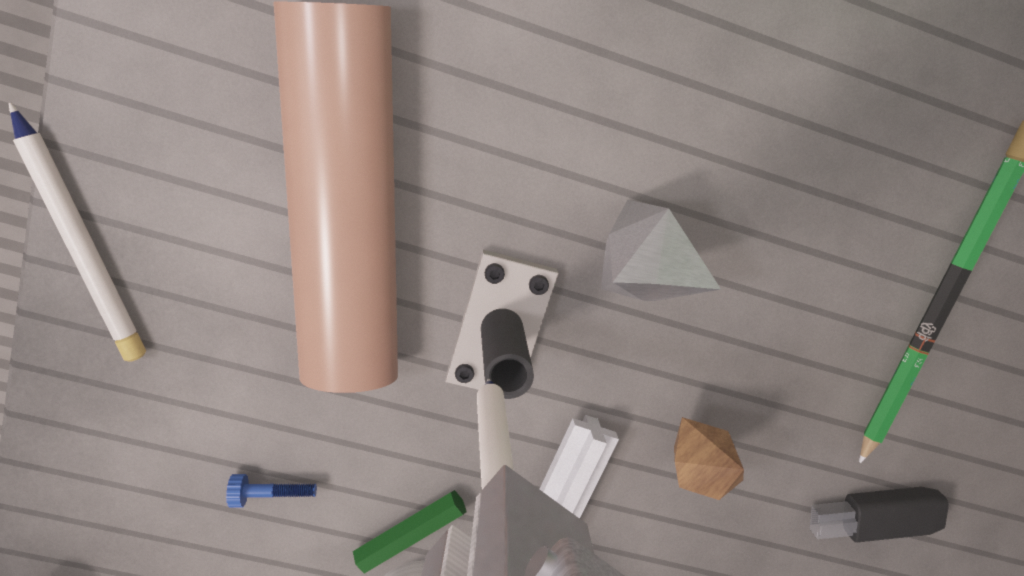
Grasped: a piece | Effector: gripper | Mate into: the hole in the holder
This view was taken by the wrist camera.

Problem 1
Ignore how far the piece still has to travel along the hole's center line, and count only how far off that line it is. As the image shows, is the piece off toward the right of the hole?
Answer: No

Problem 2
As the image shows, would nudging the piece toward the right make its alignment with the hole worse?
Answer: No

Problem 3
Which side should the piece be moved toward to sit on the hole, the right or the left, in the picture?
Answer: right

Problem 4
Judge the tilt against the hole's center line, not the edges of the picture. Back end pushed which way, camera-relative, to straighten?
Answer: Away from the camera.

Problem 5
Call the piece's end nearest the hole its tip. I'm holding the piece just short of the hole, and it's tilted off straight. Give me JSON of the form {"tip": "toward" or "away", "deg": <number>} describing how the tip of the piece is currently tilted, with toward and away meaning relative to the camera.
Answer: {"tip": "away", "deg": 2}

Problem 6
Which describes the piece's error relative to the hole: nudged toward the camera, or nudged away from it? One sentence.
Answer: It's nudged toward the camera.
